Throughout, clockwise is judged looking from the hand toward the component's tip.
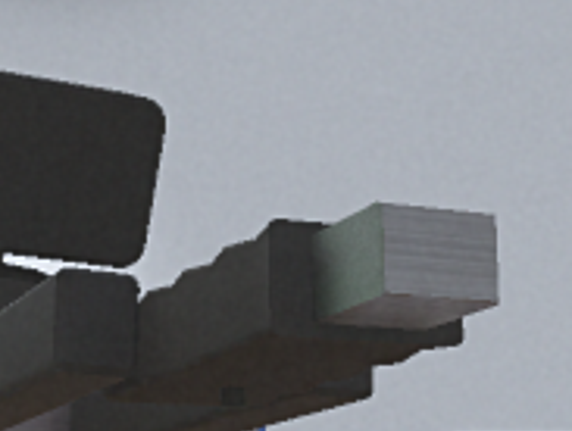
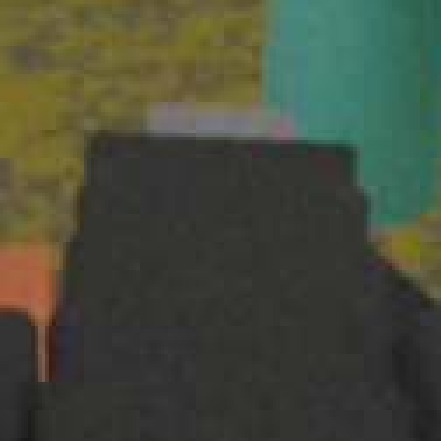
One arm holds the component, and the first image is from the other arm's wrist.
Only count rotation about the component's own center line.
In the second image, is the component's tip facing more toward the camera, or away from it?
away
